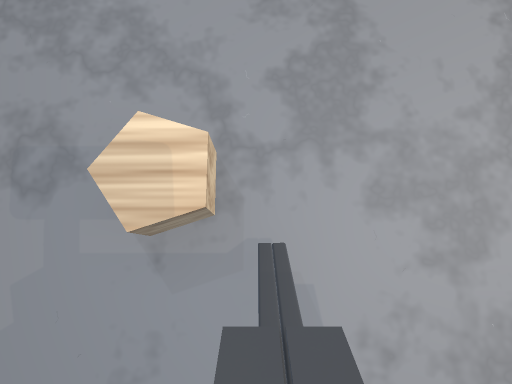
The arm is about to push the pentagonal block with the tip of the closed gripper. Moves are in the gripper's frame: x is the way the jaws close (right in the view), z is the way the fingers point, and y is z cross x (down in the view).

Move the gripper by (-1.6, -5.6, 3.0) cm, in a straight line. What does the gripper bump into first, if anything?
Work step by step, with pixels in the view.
Path of the gripper's tip: (271, 252) to (243, 139)
Height above the table: 1.2 cm to 1.2 cm
Nothing is in the way.
Answer: Nothing

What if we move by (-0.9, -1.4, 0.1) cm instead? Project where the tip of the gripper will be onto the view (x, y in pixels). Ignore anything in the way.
(255, 226)

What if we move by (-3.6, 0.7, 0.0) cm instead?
(203, 264)
